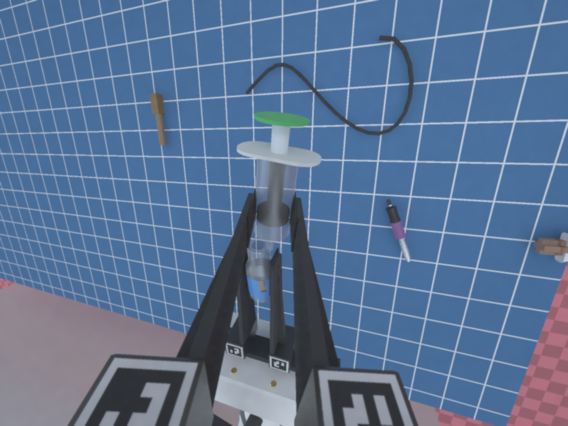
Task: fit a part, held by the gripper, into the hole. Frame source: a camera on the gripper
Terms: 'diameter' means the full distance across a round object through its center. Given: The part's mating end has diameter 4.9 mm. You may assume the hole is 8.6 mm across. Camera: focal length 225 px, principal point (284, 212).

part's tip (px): (269, 248)
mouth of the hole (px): (258, 244)
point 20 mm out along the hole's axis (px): (256, 220)
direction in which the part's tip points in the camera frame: [-0.10, 0.84, 0.53]
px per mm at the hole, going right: 1.6
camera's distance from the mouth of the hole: 14.5 cm
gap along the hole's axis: 3.1 mm
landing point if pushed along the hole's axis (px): (270, 252)
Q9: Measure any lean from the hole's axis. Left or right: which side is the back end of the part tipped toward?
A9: Right
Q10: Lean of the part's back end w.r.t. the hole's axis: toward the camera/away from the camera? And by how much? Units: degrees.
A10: away, 4 degrees
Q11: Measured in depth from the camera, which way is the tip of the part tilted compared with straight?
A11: Toward the camera
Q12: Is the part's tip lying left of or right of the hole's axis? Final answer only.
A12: right
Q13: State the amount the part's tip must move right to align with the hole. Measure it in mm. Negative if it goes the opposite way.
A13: -7.0
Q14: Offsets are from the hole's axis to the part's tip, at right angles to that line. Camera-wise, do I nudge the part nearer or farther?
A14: farther
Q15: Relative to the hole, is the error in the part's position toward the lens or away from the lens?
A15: Toward the lens
